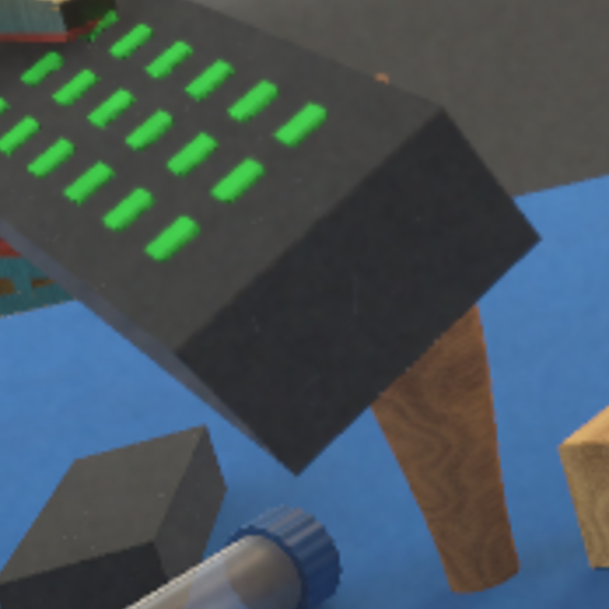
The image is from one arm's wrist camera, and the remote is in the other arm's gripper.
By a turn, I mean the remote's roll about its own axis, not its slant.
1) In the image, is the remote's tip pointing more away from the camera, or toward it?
toward
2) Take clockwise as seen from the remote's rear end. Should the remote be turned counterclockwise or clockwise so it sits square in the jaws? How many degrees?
counterclockwise, 26.6 degrees
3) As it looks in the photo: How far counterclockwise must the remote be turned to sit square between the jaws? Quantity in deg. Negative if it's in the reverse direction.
-26.6
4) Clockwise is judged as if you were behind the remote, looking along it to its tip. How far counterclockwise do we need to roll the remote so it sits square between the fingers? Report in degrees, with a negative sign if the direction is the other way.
26.6
